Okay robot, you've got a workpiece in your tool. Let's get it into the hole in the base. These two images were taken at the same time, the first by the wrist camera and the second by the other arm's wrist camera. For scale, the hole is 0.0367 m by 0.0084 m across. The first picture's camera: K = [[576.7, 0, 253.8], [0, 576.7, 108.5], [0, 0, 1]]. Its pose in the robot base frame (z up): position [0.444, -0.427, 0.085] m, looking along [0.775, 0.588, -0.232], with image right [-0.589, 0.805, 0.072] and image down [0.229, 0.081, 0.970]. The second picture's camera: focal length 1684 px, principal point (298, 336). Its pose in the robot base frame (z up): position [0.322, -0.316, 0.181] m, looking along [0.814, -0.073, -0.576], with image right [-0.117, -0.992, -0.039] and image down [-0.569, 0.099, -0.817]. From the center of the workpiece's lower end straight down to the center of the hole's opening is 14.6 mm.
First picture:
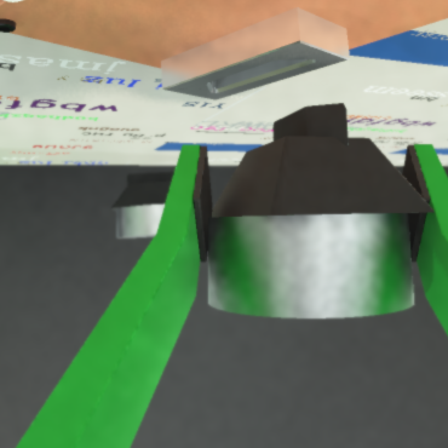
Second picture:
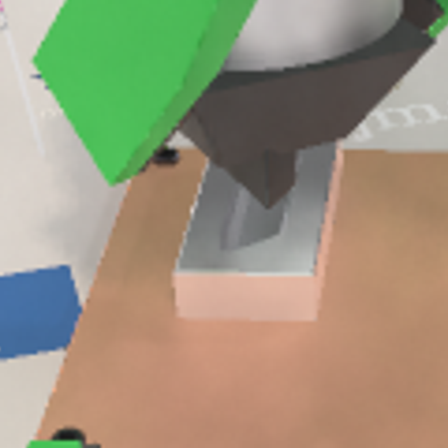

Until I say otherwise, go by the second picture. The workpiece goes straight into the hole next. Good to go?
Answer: No. Swing the workpiece's rear end 4 deg toward the camera, pivoting on its leading end. Roll it 32 deg clockwise, as seen from its rear end. Move the workpiece 3 mm right and 15 mm away from the camera. Then push it straight in.

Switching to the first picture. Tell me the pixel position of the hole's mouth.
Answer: (251, 75)

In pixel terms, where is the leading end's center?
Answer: (301, 115)

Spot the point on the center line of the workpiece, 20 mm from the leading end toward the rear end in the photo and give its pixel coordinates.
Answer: (304, 193)

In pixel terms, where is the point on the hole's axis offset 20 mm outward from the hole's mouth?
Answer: (256, 145)

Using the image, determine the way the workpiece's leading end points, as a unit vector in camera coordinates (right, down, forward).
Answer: [-0.02, -0.98, 0.19]

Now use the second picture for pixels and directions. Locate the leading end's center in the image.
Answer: (242, 160)

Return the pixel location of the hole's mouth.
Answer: (263, 191)

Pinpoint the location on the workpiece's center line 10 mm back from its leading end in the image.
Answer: (239, 100)

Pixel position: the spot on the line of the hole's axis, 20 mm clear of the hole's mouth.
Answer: (256, 83)

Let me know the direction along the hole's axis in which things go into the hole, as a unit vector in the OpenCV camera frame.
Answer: [0.04, 0.82, 0.58]

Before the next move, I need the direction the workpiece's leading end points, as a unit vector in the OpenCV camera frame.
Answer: [0.03, 0.85, 0.52]

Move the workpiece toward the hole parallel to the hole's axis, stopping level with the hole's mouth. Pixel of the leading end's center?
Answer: (248, 239)

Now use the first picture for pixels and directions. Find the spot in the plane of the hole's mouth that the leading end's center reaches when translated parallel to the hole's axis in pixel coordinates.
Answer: (296, 61)

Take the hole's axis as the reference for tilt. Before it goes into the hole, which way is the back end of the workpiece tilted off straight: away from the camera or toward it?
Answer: The back end is tilted 3° away from the camera.

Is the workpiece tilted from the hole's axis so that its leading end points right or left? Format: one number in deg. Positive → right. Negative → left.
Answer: 3

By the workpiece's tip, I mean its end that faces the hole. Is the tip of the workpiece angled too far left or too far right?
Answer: Too far right
